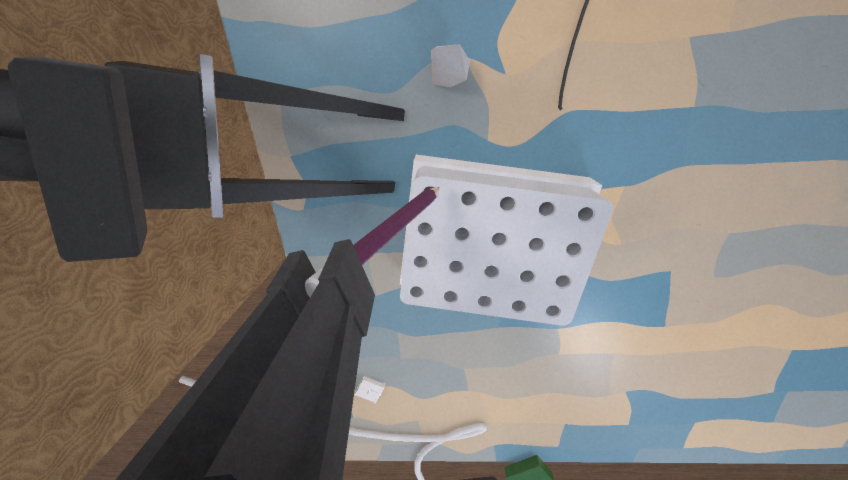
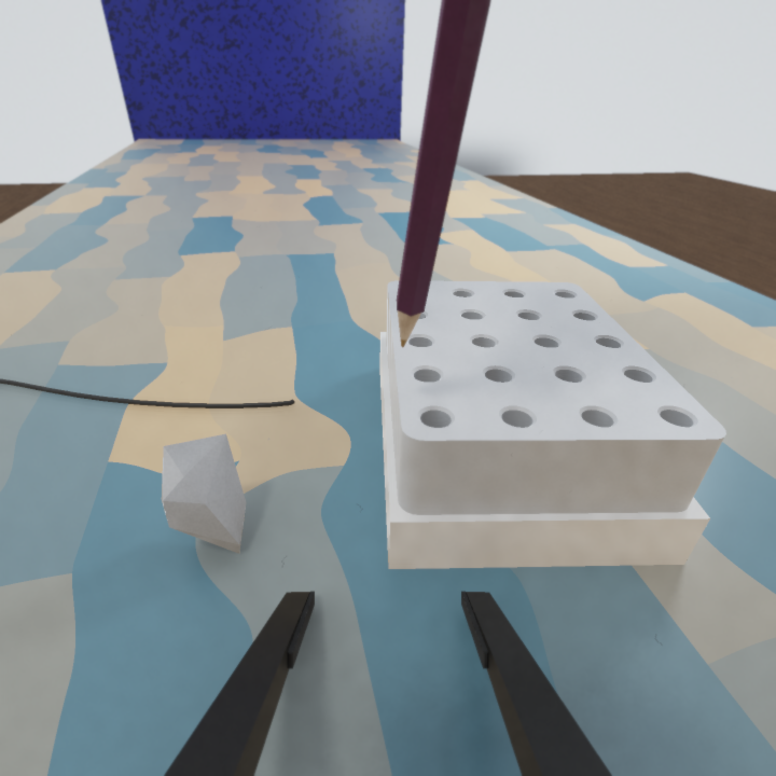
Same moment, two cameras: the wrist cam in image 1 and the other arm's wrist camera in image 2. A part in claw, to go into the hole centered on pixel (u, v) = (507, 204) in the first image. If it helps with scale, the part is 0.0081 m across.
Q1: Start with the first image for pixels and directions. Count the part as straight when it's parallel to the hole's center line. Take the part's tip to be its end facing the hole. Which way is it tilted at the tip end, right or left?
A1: right
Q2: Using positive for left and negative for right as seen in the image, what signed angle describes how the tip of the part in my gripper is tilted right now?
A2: -18°
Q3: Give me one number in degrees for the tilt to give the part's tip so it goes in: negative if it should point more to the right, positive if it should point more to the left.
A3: +18°
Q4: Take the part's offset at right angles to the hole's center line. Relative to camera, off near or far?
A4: Near
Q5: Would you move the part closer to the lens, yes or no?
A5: No
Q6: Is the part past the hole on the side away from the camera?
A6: No
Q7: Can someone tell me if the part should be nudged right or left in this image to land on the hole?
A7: It should be nudged right.
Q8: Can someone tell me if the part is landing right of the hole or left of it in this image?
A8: It's landing left of it.
